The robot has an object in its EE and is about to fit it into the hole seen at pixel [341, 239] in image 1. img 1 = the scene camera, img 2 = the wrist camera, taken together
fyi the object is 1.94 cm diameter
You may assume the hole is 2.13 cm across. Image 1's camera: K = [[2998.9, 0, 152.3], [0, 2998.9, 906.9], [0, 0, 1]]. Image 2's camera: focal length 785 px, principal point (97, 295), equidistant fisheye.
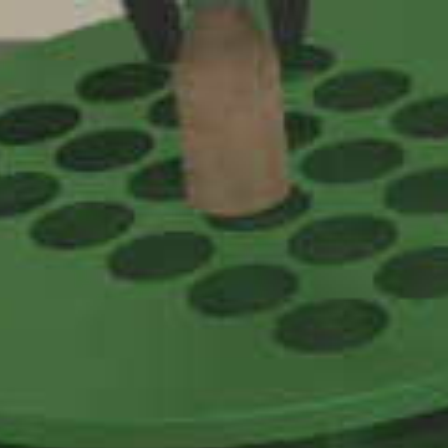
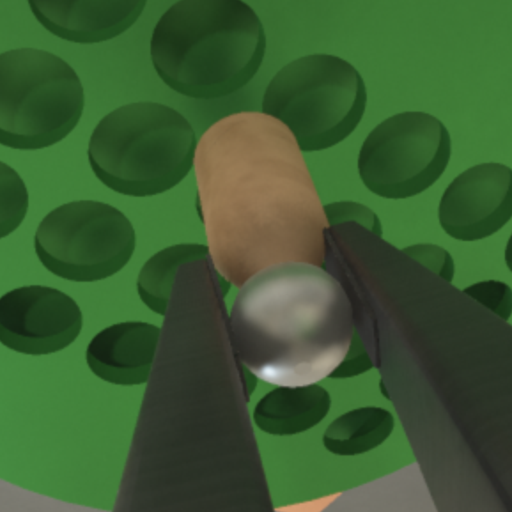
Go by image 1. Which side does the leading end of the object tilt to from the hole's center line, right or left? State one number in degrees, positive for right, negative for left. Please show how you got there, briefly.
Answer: Leading end at (238, 194)
30 mm back along its center line: (223, 41)
If it were straight, that would be at (215, 41)
The difference has a component of 7.8 px right
At about 5.5 px/mm, that's 7.8 / 5.5 = 1.4 mm
Its tail end leans asin(1.4 / 30) = 3° that way, so its leading end points left
Final answer: -3
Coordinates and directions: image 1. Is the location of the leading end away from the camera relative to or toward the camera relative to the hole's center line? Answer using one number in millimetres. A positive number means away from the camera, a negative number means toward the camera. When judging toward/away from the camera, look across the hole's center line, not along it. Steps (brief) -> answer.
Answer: Image 1: leading end at (238, 194), hole at (341, 239)
Image 2: leading end at (246, 157), hole at (142, 150)
Let g be the gap along the axis, d the offset away from image 1's camera, and s the offset to the right in image 1
s ≈ -18.2 mm
In image 1 it looks 10.9 mm out along the axis: 0.91 g + 0.42 d + 0.01 s = 10.9
In image 2 it looks 4.4 mm out along the axis: 0.5 g + 0.84 d + 0.21 s = 4.4
Solving: g = 10.6 mm, d = 3.5 mm
Final answer: 3.5
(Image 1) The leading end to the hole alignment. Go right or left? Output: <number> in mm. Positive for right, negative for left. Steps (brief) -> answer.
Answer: Leading end at (238, 194), hole at (341, 239)
Gap along the axis ≈ 10.4 mm
Pushed straight in, it lands at (245, 245)
Its miss has a component of 96.2 px left
Scale that way ≈ 5.29 px/mm
Offset = 96.2 / 5.29 = 18.2 mm
Final answer: 18.2
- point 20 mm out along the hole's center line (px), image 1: (329, 139)
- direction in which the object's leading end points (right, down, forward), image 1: [0.11, 0.79, 0.61]
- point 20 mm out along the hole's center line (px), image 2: (152, 208)
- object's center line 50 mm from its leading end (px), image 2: (298, 352)
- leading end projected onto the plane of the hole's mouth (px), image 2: (235, 130)
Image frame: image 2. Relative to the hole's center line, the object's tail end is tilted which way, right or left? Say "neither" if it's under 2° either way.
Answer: left
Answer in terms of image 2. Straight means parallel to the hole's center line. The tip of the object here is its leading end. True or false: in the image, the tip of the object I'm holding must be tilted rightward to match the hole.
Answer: False
